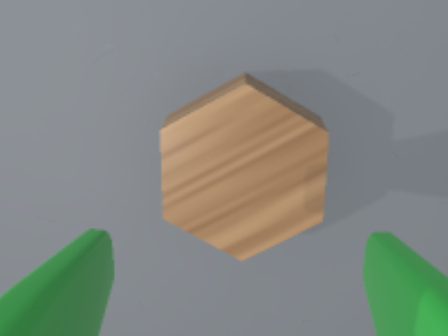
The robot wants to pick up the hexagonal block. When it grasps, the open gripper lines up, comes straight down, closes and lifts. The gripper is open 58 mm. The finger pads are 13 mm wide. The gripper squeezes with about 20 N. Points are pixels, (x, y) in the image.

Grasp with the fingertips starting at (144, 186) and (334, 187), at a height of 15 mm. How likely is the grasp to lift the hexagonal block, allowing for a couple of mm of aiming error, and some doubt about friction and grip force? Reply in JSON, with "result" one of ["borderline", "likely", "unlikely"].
{"result": "likely"}
